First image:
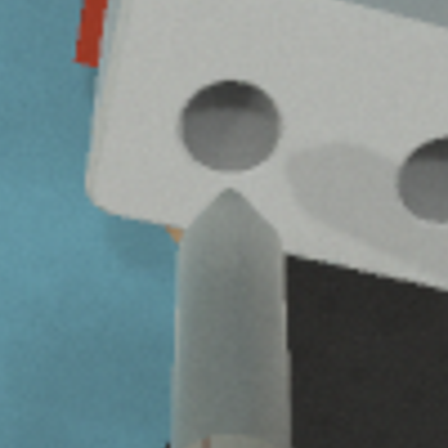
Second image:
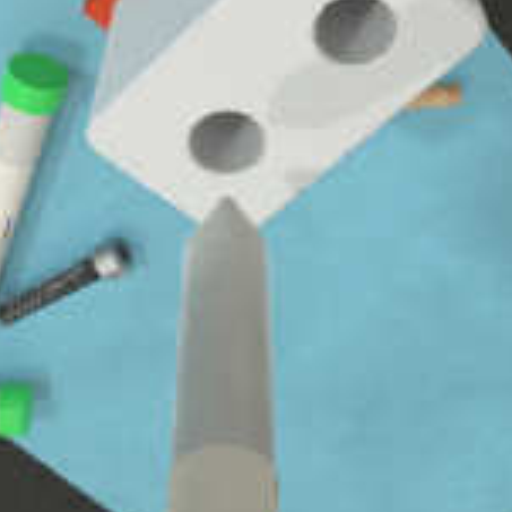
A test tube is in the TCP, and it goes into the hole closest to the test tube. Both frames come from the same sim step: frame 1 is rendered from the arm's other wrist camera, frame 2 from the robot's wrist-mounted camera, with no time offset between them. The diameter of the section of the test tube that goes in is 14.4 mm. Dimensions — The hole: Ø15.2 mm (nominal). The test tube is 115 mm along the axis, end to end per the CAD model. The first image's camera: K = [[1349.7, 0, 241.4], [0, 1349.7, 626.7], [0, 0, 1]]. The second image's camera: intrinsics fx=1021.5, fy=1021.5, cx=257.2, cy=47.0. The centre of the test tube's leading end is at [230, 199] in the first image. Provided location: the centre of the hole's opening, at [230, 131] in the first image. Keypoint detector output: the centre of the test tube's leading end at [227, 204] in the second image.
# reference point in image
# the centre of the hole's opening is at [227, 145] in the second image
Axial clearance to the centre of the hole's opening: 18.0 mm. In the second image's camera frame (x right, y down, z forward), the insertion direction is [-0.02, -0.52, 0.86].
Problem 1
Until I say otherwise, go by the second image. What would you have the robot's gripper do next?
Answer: It's lined up and straight, so guide it straight in.
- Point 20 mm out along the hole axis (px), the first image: [230, 207]
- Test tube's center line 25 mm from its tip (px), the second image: [225, 305]
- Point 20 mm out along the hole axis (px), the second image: [226, 211]
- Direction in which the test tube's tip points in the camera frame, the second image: [-0.02, -0.52, 0.86]
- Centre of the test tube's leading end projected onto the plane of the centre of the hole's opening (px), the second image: [228, 145]
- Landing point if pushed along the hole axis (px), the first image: [230, 131]
